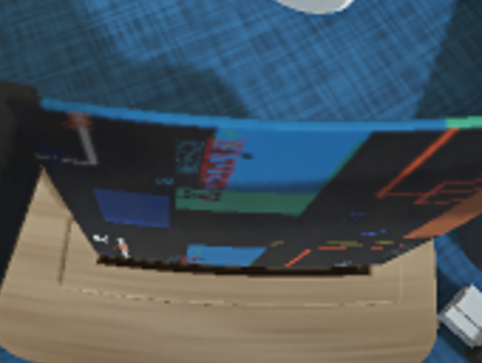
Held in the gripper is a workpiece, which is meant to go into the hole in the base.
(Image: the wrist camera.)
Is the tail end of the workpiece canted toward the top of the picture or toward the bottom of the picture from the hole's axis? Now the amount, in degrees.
0 degrees
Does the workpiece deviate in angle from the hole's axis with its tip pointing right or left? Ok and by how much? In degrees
0 degrees
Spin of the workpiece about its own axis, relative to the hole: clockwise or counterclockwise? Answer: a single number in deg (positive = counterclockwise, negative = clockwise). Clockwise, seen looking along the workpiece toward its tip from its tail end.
0
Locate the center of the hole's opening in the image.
[235, 269]
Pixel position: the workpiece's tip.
[241, 263]
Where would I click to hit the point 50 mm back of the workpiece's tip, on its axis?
[283, 215]
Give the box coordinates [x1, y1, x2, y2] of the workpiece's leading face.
[103, 250, 374, 265]
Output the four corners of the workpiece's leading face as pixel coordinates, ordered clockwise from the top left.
[104, 250], [374, 260], [374, 265], [103, 254]
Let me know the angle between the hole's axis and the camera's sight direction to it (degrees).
8 degrees
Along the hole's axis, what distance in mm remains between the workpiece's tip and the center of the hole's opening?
Hard to tell from nearly end-on: probably 0 to 13 mm. A side view would settle it.
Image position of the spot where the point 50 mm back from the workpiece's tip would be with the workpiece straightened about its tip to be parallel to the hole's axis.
[283, 216]
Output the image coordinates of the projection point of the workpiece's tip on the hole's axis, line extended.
[241, 264]
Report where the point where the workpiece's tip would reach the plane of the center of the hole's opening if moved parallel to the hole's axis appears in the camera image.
[236, 269]
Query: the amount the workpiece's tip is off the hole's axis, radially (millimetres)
0.2 mm
